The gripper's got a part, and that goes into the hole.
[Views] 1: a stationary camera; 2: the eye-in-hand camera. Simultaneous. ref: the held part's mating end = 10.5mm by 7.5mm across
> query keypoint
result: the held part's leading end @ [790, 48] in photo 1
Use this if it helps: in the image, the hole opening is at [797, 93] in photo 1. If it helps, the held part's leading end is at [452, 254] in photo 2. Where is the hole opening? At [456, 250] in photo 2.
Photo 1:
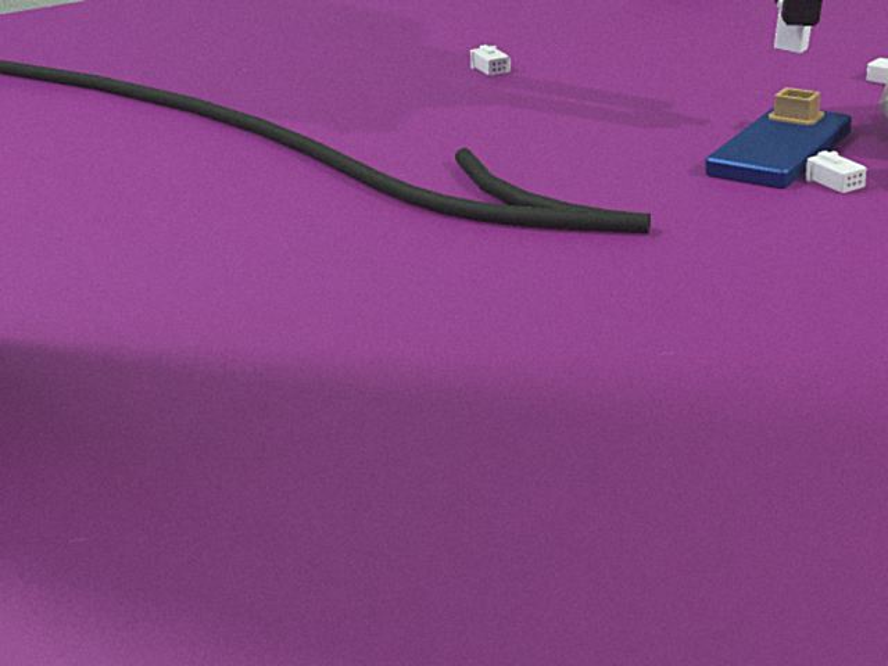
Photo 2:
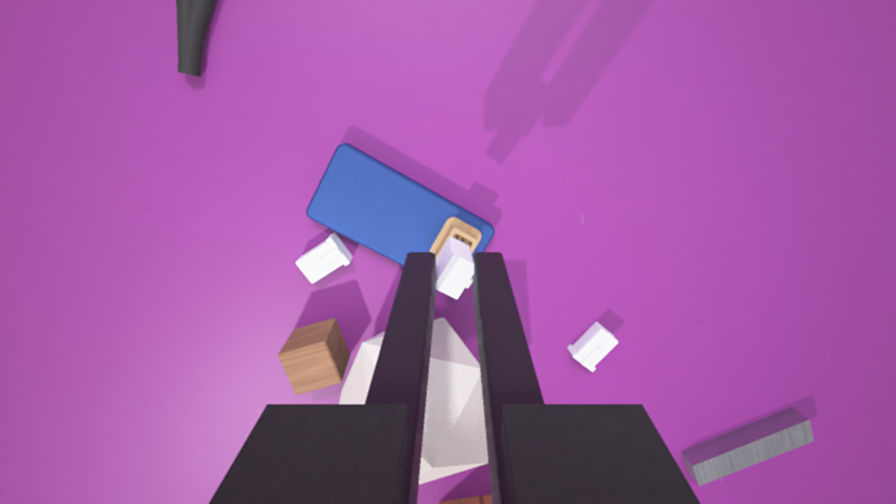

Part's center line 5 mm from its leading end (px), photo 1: [792, 35]
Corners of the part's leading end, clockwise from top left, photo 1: [773, 48], [780, 43], [807, 49], [800, 53]
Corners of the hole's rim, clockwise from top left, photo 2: [455, 232], [473, 242], [458, 267], [440, 257]
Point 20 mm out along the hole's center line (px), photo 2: [461, 268]
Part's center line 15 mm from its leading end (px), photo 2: [455, 273]
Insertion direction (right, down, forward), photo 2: [-0.06, -0.30, 0.95]
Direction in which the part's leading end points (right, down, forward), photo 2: [-0.06, -0.38, 0.92]
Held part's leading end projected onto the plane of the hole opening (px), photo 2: [449, 239]
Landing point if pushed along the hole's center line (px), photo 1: [787, 96]

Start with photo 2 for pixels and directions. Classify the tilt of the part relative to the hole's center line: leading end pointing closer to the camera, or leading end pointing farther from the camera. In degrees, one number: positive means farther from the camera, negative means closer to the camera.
-5

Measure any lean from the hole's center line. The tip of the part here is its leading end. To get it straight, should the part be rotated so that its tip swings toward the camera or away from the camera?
Away from the camera

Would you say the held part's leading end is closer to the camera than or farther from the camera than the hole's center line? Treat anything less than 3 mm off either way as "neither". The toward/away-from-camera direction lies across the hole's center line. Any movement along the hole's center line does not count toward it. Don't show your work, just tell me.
Closer

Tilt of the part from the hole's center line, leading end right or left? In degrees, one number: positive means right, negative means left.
+1

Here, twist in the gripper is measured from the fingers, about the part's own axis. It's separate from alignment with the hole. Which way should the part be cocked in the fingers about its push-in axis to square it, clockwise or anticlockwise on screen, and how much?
anticlockwise, 30°

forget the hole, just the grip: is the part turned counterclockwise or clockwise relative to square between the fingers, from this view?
clockwise

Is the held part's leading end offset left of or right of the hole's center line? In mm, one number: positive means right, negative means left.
-2

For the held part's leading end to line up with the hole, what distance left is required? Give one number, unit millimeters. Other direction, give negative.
-2

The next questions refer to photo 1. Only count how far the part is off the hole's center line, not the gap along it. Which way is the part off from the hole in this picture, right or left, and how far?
Left, 4 mm
